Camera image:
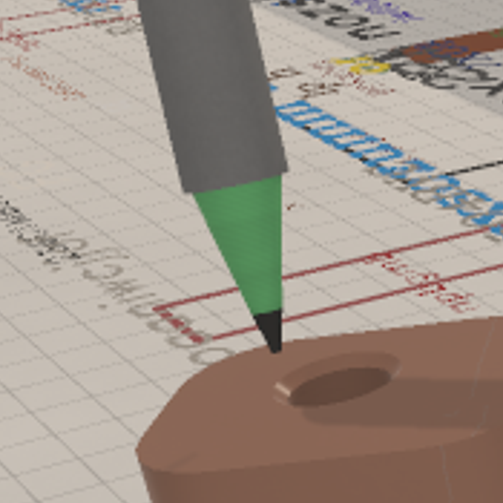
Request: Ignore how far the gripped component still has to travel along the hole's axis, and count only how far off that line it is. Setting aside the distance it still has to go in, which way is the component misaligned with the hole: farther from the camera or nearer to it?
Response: Nearer
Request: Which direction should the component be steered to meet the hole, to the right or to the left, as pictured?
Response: It should be steered to the right.
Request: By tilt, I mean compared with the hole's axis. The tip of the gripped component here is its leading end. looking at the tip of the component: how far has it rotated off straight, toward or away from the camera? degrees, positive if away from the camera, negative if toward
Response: -11°
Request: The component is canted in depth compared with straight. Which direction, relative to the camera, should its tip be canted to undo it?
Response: Away from the camera
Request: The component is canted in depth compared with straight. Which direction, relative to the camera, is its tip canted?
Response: Toward the camera
